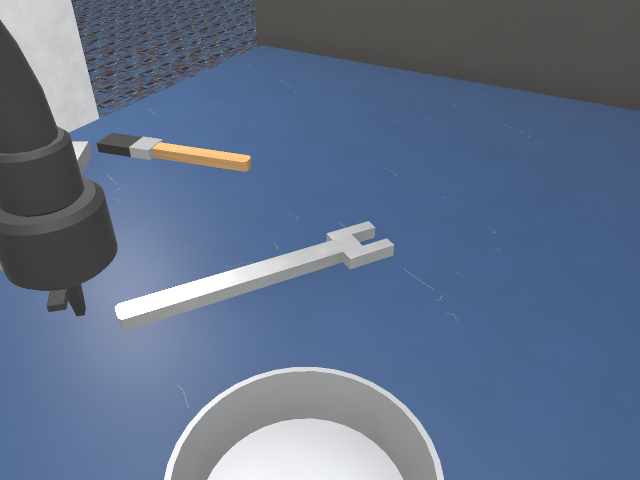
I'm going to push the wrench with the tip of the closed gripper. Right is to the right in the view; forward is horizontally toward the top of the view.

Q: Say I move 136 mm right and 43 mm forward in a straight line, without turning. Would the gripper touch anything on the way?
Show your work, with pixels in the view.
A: Path of the gripper's tip: (81, 312) to (260, 278)
Height above the table: 6 mm to 6 mm
After 25 mm, a finger hits the wrench at (117, 304).
Answer: Yes
